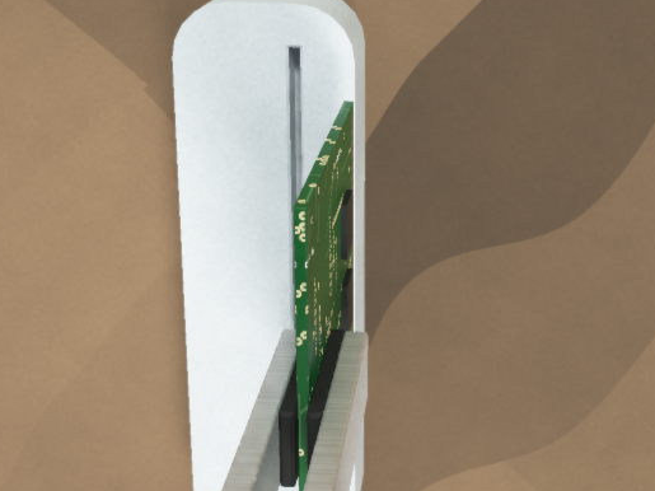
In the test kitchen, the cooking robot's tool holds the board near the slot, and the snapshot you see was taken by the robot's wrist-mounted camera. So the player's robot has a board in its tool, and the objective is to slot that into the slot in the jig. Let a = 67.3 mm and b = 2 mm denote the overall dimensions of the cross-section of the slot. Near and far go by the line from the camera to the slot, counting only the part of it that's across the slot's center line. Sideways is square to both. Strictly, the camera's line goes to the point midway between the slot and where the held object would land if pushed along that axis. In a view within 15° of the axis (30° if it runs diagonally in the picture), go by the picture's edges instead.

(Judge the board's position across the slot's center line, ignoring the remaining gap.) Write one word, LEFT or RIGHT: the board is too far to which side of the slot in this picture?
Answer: RIGHT

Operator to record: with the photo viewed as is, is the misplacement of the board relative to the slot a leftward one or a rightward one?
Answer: Rightward

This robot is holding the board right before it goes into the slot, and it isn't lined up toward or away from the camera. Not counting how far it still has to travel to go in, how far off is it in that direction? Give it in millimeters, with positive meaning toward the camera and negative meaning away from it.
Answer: -2.7 mm

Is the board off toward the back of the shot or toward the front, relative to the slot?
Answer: Toward the back

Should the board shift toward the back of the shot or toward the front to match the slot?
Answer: Toward the front
